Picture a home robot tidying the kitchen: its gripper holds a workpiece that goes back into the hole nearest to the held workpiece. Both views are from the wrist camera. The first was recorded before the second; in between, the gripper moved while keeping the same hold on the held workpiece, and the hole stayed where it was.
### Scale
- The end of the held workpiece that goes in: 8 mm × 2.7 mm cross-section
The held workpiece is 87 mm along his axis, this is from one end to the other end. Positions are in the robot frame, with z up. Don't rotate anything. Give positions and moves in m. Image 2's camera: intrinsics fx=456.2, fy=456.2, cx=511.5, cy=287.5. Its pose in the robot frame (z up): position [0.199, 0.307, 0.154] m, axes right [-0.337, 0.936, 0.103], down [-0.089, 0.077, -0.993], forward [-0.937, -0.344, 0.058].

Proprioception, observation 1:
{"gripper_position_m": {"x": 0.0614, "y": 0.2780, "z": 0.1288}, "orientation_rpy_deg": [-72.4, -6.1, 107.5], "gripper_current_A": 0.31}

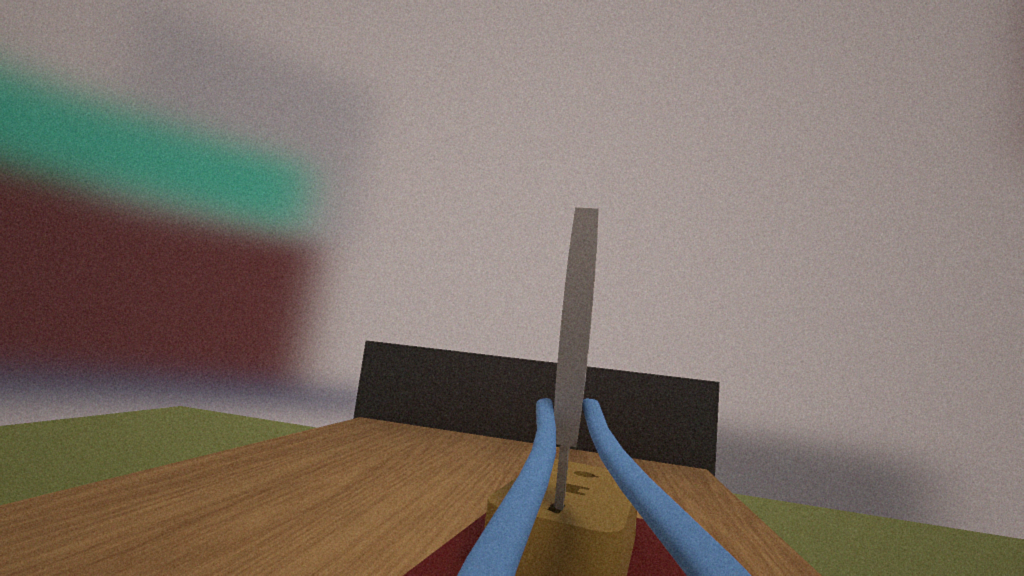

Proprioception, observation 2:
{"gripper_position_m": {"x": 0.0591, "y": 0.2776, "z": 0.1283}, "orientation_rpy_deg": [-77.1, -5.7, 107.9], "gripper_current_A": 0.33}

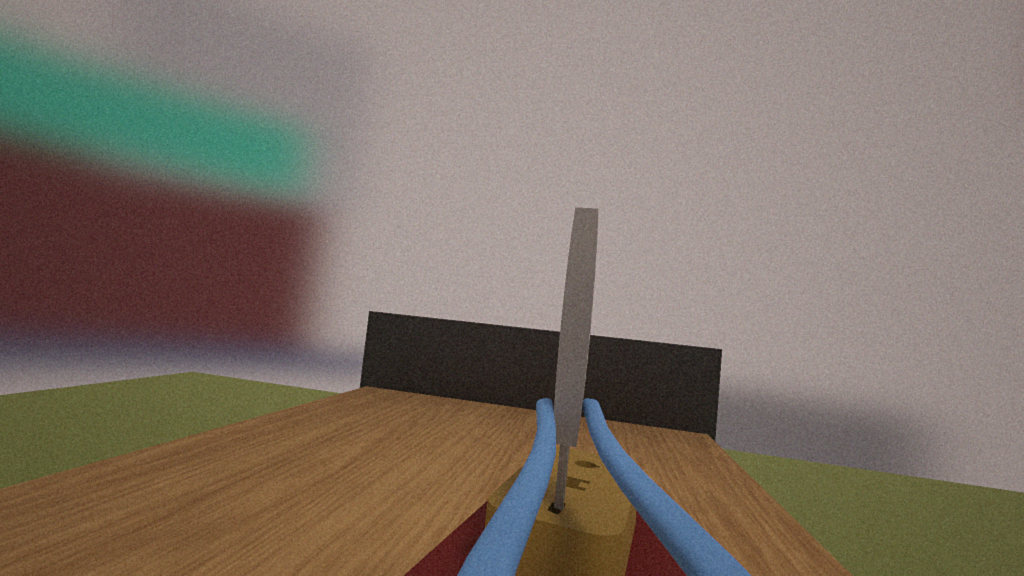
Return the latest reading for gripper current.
0.33 A
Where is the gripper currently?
{"x": 0.0591, "y": 0.2776, "z": 0.1283}
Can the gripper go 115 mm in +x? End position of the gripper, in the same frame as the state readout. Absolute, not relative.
{"x": 0.1741, "y": 0.2776, "z": 0.1283}
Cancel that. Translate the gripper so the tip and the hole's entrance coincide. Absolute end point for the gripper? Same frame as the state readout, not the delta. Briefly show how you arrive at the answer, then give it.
Now at {"x": 0.0591, "y": 0.2776, "z": 0.1283}
Move by {"x": 0.0021, "y": -0.0005, "z": -0.0002}
x: 0.0591 + 0.0021 = 0.0612
y: 0.2776 - 0.0005 = 0.2771
z: 0.1283 - 0.0002 = 0.1281
=> {"x": 0.0612, "y": 0.2771, "z": 0.1281}
